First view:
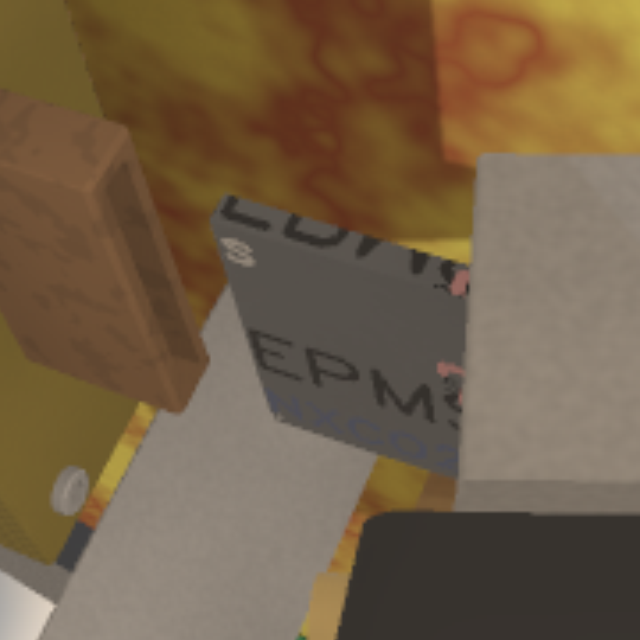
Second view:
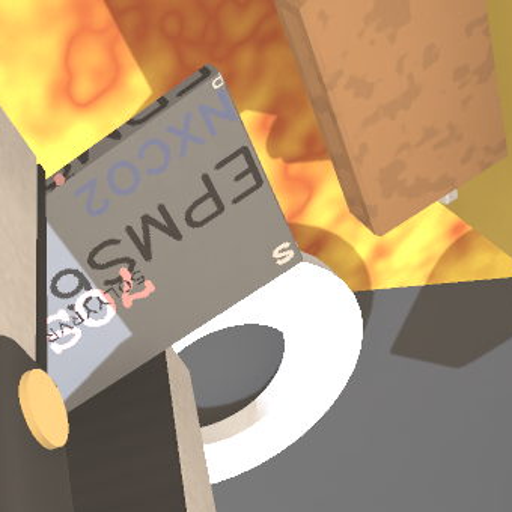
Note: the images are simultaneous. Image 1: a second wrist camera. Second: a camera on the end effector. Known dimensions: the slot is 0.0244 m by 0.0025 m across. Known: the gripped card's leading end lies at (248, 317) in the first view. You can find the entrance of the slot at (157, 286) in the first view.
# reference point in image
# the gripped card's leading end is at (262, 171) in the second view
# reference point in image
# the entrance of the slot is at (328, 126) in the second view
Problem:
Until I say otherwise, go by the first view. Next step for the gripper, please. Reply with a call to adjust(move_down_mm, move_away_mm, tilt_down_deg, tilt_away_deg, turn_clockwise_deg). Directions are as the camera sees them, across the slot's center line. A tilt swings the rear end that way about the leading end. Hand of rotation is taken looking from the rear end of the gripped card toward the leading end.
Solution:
adjust(0.0, 0.0, 0, 0, 0)
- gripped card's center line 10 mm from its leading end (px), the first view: (389, 362)
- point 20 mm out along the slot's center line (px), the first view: (436, 375)
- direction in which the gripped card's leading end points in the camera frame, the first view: [-0.95, -0.25, 0.18]
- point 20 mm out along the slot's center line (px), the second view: (140, 253)
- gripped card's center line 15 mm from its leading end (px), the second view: (124, 264)
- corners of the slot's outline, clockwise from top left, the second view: (280, 6), (296, 16), (367, 222), (353, 210)
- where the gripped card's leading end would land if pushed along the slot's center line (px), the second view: (328, 126)
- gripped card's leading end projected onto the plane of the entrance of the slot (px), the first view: (157, 287)
